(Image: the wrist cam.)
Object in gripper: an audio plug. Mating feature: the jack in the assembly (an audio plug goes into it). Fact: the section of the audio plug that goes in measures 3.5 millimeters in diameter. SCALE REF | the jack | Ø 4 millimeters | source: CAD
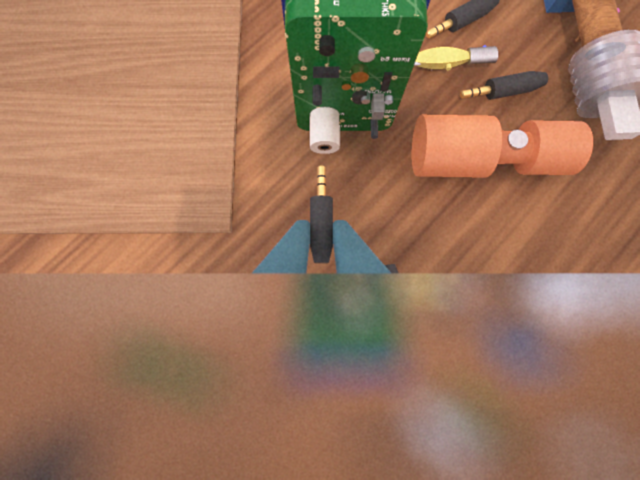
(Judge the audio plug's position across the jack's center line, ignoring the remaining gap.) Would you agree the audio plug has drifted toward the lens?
No

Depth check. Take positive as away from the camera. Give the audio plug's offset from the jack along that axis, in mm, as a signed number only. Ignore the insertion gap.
+1.7

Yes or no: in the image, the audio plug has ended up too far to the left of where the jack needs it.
Yes

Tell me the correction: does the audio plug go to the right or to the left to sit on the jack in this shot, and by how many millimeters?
To the right, 1.4 millimeters

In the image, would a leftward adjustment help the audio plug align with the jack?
No
